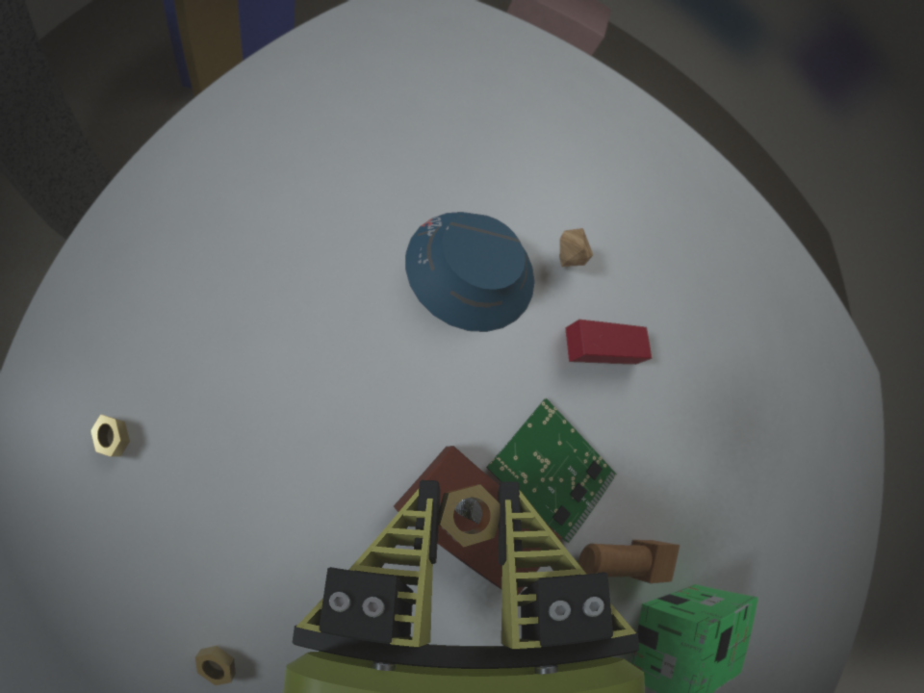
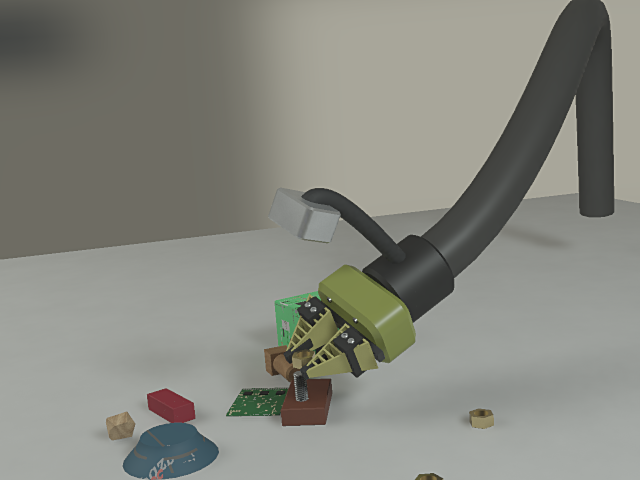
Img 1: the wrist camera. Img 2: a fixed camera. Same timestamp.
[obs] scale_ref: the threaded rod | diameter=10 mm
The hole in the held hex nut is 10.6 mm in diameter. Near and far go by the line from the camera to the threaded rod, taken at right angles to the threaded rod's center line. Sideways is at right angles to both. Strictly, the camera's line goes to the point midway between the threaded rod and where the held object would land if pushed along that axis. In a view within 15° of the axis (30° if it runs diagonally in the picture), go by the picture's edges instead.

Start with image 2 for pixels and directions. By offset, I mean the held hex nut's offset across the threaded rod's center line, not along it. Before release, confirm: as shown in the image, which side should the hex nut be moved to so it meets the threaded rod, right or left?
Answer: Left
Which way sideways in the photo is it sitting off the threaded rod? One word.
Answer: right
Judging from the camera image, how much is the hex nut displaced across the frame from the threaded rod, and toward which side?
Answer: 4.3 mm toward the right
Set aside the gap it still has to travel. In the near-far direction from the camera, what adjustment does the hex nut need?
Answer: Move it farther from the camera.
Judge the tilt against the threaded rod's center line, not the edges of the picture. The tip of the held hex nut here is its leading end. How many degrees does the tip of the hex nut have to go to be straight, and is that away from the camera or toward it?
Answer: 6°, toward the camera
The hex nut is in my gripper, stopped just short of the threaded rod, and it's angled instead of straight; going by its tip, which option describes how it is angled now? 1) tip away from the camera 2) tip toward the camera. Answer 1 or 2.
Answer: 1
